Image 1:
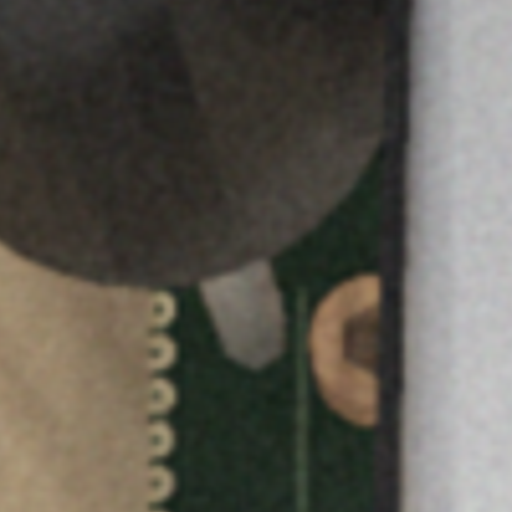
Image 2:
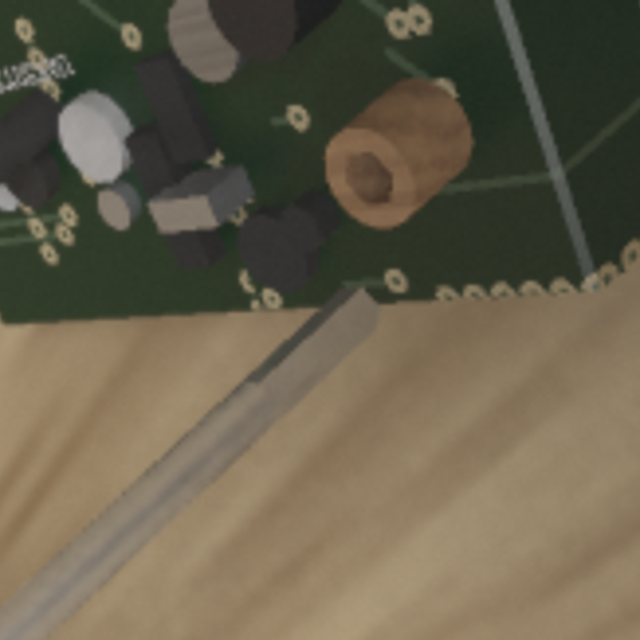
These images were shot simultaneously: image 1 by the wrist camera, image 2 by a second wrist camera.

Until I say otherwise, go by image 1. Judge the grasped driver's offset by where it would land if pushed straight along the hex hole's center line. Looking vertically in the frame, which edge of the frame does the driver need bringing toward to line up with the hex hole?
The top edge
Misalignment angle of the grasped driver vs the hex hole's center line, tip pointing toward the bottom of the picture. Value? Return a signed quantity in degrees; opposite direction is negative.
-3.2
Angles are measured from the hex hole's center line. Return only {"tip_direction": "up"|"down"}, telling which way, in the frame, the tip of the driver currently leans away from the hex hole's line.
{"tip_direction": "up"}
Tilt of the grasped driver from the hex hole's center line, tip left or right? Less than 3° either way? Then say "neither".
neither
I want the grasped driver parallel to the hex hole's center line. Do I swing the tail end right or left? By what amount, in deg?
0.3° right
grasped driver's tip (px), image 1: [256, 337]
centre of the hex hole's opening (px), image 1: [375, 339]
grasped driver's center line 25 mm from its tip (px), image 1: [222, 240]
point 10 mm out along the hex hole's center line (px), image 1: [370, 294]
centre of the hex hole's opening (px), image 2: [368, 179]
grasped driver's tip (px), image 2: [361, 306]
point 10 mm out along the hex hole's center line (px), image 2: [255, 277]
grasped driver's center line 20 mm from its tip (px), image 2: [149, 505]
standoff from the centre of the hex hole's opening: 4.4 mm
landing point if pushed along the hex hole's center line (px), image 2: [409, 264]
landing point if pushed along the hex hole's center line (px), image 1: [260, 356]
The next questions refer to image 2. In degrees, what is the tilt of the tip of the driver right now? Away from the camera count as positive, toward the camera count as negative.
+2.7°
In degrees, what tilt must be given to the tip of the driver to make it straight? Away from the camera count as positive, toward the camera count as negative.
-2.7°
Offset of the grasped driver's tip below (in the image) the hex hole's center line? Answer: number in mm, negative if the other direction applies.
5.8
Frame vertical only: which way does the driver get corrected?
Toward the top
